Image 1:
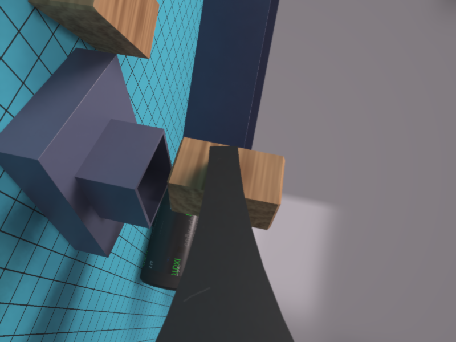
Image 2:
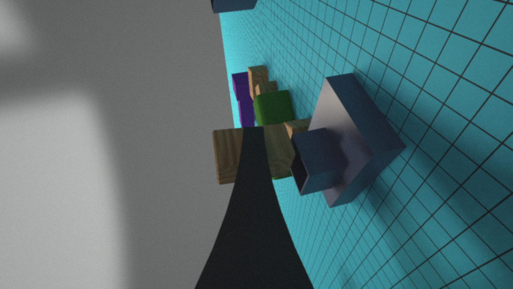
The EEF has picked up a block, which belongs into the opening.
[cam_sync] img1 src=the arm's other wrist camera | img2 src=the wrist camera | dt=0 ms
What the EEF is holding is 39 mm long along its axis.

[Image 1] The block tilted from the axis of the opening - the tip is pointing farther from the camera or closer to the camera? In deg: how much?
6° closer

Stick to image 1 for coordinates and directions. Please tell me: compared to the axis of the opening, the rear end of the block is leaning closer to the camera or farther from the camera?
farther

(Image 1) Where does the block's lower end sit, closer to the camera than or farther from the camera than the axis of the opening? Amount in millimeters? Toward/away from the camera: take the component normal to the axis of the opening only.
9.3 mm farther

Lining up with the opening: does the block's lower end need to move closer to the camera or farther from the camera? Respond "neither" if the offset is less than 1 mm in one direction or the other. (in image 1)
closer
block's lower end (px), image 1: (175, 174)
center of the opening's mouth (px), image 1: (156, 179)
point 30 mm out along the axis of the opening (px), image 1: (240, 197)
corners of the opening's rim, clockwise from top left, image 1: (163, 133), (171, 173), (150, 224), (137, 188)
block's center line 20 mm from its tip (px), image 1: (227, 184)
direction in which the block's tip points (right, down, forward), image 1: [-0.98, -0.19, 0.03]
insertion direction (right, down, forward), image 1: [-0.97, -0.19, 0.13]
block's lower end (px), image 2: (286, 149)
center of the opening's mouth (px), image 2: (296, 165)
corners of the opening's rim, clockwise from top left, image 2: (292, 137), (308, 174), (299, 193), (286, 159)
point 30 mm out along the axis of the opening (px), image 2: (243, 177)
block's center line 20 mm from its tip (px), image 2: (251, 154)
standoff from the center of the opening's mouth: 3.5 mm
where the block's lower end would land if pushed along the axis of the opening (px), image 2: (293, 148)
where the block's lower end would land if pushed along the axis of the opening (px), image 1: (166, 172)

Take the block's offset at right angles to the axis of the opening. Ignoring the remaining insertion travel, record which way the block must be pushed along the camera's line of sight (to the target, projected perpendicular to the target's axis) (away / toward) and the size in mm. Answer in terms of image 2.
Away, 1.6 mm

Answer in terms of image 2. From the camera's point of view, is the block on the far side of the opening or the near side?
The near side
